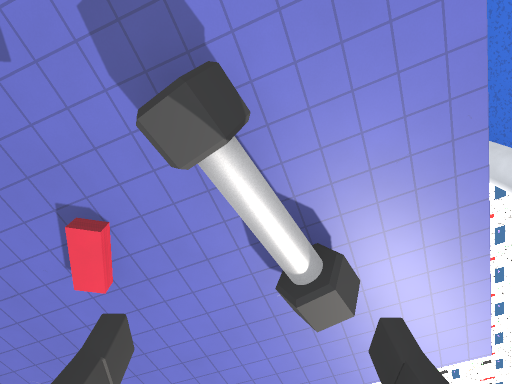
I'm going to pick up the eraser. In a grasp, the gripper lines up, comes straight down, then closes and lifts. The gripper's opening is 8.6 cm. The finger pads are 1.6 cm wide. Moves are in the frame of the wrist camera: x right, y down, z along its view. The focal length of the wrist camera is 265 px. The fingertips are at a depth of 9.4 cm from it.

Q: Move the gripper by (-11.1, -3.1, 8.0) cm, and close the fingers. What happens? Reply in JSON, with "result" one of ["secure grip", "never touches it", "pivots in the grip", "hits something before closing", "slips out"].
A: {"result": "secure grip"}

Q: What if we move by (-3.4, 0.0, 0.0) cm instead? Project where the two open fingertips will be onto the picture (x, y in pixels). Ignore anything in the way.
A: (33, 332) and (277, 334)

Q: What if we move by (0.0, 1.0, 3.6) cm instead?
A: (166, 312) and (340, 315)

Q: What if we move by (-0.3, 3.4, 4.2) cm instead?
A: (164, 354) and (331, 355)

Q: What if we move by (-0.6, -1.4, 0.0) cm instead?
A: (113, 291) and (355, 295)
